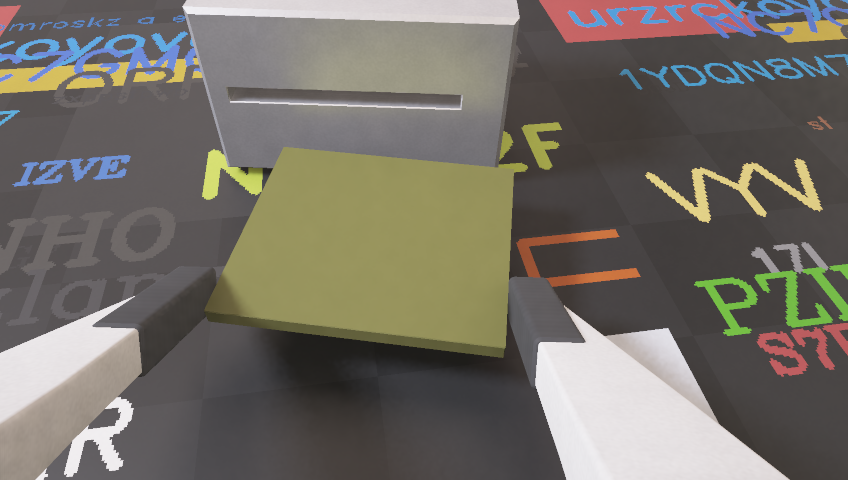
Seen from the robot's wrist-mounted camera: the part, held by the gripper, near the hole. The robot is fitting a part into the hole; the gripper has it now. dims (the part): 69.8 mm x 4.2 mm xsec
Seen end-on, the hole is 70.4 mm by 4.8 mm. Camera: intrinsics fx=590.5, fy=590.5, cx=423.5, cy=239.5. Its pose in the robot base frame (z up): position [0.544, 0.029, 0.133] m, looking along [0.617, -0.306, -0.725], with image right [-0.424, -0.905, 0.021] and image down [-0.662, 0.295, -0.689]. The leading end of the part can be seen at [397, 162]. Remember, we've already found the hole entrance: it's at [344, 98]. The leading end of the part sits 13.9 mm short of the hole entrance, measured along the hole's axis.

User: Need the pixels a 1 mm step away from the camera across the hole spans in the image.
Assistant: 2.8
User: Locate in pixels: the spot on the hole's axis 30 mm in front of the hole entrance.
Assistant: [331, 161]
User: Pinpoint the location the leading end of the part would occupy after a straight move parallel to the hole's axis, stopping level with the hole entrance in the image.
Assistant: [399, 135]
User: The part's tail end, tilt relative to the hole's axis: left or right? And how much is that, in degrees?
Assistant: 6 degrees left
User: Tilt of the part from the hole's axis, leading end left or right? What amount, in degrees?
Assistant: 6 degrees right
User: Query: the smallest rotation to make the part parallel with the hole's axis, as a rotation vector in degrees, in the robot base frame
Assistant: [0, 0, 6]
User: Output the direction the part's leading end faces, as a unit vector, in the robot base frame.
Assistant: [0.84, -0.54, 0.00]
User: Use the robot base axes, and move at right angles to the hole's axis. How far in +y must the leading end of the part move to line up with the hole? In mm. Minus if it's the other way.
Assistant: 14.8
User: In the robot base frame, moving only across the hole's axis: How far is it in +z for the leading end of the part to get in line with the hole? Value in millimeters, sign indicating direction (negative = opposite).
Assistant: 12.9
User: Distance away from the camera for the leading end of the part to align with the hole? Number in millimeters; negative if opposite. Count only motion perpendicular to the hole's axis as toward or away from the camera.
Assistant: -9.9
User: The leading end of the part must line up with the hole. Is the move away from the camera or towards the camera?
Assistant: towards
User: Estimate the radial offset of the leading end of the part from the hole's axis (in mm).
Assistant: 21.0
